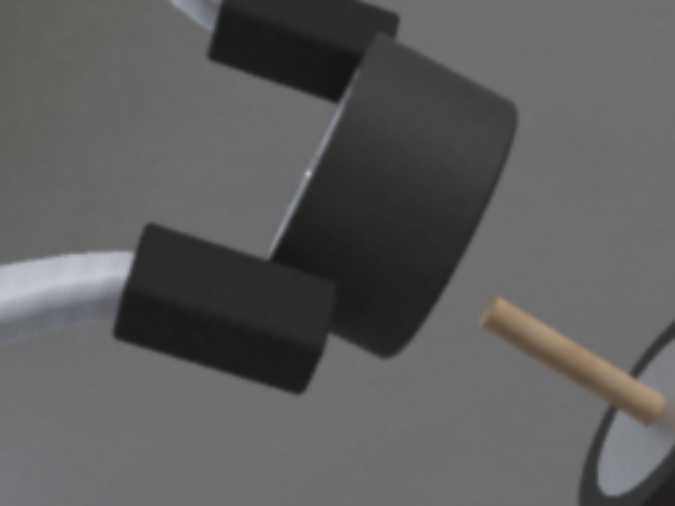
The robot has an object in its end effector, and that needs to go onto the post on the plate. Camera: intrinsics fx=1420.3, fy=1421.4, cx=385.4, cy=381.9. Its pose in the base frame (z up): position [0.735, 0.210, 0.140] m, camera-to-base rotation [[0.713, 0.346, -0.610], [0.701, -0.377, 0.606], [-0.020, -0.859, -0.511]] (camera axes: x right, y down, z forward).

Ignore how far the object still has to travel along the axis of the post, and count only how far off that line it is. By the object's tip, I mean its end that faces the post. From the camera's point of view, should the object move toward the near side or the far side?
Toward the far side.
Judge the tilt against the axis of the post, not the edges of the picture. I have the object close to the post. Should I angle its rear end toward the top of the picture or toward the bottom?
Top
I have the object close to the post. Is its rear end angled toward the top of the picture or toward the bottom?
Bottom
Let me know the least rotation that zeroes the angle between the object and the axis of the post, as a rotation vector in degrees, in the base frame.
[-3, 4, 0]
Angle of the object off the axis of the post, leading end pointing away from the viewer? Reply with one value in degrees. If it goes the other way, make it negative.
-2
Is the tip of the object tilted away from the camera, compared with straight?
No
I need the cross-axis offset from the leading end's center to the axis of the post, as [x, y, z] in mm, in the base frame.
[-6.4, 1.0, -7.1]
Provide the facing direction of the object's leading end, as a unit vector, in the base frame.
[0.70, 0.55, -0.46]
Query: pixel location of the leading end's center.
(451, 234)
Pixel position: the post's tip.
(488, 311)
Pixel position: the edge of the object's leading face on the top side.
(516, 105)
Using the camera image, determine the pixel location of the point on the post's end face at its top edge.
(497, 296)
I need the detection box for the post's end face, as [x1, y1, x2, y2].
[478, 296, 498, 326]
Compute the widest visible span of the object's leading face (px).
286 px
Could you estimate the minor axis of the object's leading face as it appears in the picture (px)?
39 px
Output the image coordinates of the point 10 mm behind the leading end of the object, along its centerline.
(377, 196)
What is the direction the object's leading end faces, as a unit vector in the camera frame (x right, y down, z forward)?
[0.89, 0.43, 0.14]
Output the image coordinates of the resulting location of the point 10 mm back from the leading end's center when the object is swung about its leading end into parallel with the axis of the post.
(380, 191)
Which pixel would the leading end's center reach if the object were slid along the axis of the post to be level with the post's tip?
(524, 278)
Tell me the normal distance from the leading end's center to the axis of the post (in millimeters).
10 mm
